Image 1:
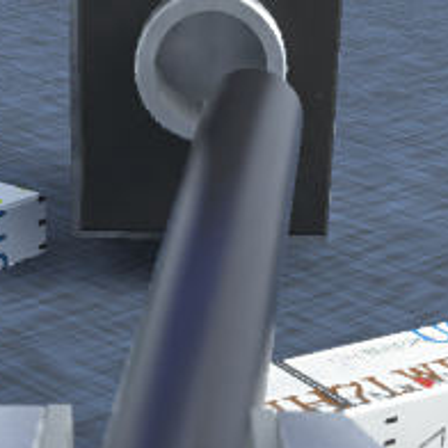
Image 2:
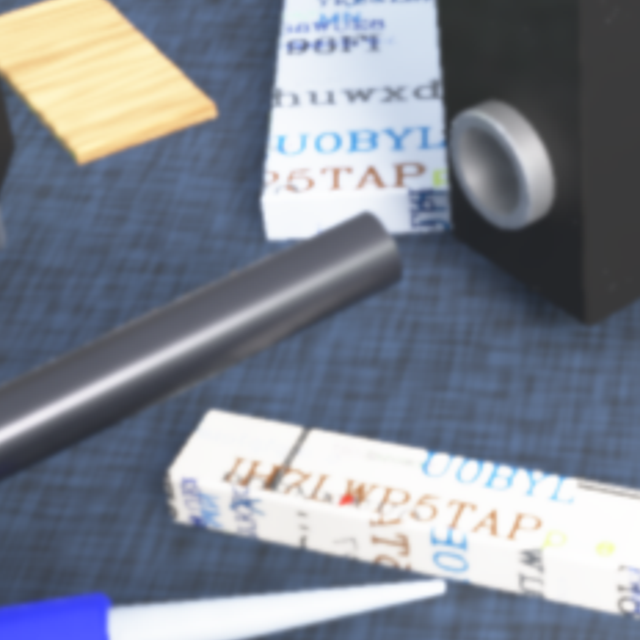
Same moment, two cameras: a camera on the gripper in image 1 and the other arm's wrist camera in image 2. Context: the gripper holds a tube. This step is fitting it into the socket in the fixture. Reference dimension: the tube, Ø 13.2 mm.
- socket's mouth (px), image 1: [210, 69]
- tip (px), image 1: [251, 119]
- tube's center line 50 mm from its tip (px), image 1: [216, 282]
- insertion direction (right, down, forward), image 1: [-0.03, -0.50, 0.87]
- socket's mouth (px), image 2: [489, 171]
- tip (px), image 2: [381, 246]
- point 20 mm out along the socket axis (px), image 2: [396, 218]
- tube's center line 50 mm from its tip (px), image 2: [104, 382]
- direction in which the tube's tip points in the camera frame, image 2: [0.83, -0.44, 0.36]
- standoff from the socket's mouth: 26.8 mm
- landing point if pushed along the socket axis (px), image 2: [506, 182]
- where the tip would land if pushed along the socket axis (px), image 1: [243, 70]
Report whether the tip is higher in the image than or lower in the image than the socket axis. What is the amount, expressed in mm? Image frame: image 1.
lower, 0.1 mm
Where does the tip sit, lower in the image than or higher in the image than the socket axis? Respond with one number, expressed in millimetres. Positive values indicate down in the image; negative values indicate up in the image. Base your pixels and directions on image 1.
0.1
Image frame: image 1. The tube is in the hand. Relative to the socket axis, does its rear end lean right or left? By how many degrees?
left, 7°
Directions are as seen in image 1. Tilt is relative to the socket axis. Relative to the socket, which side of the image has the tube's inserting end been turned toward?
Right
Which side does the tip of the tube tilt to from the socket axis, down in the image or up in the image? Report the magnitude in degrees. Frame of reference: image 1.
up, 4°
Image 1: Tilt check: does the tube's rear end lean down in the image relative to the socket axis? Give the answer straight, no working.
yes
